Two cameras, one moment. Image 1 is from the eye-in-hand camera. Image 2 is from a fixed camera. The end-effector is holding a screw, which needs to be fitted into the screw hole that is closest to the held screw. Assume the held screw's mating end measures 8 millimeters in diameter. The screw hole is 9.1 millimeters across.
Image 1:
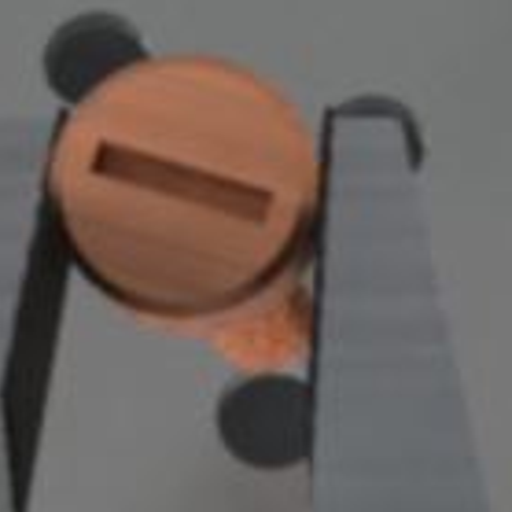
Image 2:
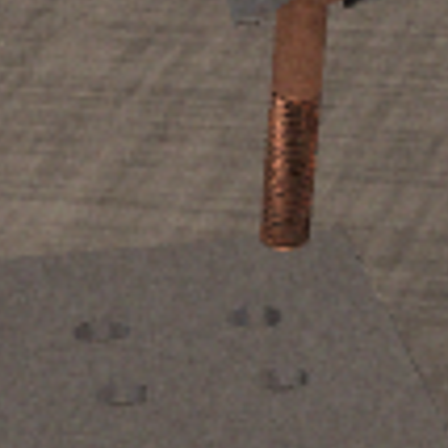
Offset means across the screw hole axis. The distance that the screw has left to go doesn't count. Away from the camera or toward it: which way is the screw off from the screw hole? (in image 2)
away
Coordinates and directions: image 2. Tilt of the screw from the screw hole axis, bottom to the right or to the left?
Left
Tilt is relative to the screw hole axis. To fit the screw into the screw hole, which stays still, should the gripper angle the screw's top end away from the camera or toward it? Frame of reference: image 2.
Angle the top end 9 degrees away from the camera.
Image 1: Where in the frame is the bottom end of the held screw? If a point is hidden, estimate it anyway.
x=261, y=319
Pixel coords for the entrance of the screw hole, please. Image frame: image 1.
x=271, y=415
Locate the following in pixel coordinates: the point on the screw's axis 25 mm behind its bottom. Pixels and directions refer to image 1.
x=229, y=262
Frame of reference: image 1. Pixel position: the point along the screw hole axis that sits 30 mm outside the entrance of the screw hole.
x=245, y=294
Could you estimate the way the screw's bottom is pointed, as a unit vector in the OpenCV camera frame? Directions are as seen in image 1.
[0.03, 0.23, 0.97]
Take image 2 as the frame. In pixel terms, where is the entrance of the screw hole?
x=282, y=378
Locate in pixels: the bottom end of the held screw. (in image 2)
x=284, y=238
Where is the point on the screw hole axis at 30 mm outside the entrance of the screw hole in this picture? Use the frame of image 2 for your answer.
x=281, y=198
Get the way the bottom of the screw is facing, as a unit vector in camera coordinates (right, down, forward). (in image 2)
[-0.12, 0.92, 0.38]
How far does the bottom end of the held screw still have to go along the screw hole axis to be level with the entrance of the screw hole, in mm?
23 mm
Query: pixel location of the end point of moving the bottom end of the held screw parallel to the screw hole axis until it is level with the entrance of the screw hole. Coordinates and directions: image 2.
x=284, y=377
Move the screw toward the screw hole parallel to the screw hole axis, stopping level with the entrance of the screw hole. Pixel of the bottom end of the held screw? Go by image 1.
x=280, y=410
